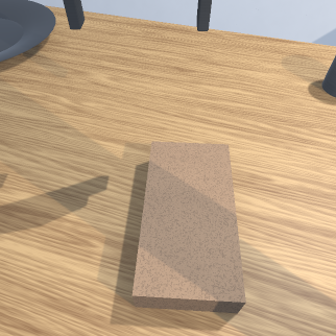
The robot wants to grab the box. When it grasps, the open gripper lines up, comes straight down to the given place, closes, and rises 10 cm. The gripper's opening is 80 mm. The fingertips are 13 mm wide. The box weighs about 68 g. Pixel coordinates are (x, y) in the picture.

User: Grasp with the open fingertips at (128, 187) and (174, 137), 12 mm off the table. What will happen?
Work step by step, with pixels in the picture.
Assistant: Way in: clear.
The fingers overlap it by 13 mm from their tips.
They meet a corner or a slope.
That's too steep for friction to hold.
Answer: It slips out as the fingers close.
